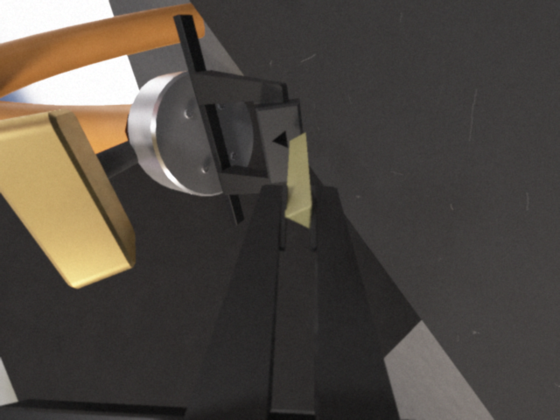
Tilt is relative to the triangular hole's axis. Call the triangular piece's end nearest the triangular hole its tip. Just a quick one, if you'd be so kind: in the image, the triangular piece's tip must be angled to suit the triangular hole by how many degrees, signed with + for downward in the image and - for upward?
+5°

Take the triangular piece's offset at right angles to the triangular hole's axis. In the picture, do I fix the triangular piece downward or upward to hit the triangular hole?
Fix it downward in the picture.

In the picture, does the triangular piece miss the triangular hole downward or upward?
It misses upward in the picture.

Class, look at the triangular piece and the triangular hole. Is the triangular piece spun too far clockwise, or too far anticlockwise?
clockwise

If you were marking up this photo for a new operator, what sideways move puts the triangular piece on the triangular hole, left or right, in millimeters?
Left, 9 mm
